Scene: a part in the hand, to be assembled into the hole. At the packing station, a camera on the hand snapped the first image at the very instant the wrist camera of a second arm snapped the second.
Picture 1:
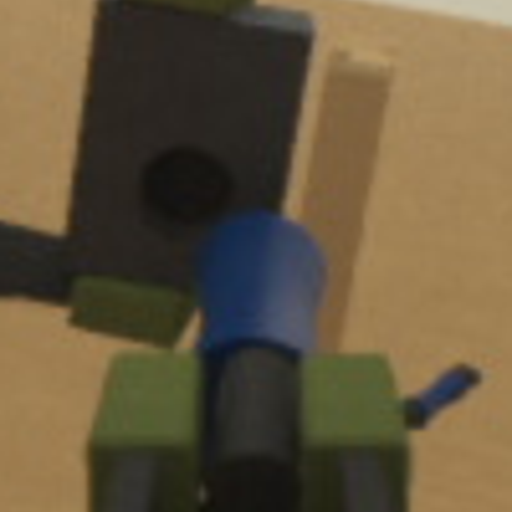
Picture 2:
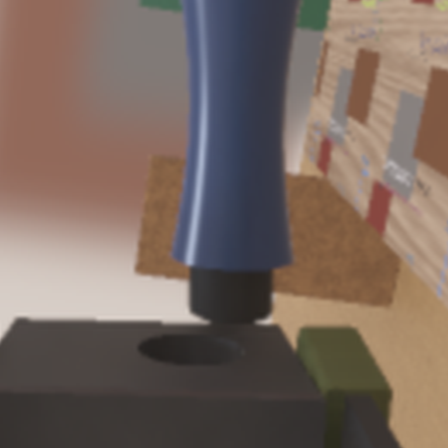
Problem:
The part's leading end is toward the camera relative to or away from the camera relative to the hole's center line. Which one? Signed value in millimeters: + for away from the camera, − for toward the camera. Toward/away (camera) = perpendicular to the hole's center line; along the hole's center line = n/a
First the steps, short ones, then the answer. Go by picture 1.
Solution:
Picture 1: tip at (260, 254), hole at (185, 195)
Picture 2: tip at (230, 312), hole at (190, 348)
Let g be the gap along the axis, d the offset away from picture 1's camera, and s the offset to the right in picture 1
s ≈ 10.4 mm
In picture 1 it looks 5.5 mm out along the axis: 0.3 g + 0.95 d - 0.11 s = 5.5
In picture 2 it looks 4.9 mm out along the axis: 0.96 g + 0.04 d + 0.29 s = 4.9
Solving: g = 1.7 mm, d = 6.5 mm
Final answer: 6.5
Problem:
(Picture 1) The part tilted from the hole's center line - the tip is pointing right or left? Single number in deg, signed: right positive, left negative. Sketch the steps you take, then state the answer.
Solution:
Tip at (260, 254)
50 mm back along its center line: (251, 452)
If it were straight, that would be at (261, 453)
The difference has a component of 10.9 px left
At about 11.6 px/mm, that's 10.9 / 11.6 = 0.9 mm
Its tail end leans asin(0.9 / 50) = 1° that way, so its tip points right
Final answer: 1
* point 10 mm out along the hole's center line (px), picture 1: (180, 219)
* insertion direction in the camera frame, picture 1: [0.00, -0.21, 0.98]
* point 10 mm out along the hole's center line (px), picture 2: (192, 267)
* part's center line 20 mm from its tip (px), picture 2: (235, 165)
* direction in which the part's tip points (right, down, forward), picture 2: [-0.02, 1.00, 0.09]
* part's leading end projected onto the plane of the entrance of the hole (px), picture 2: (229, 326)
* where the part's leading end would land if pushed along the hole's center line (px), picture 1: (260, 250)
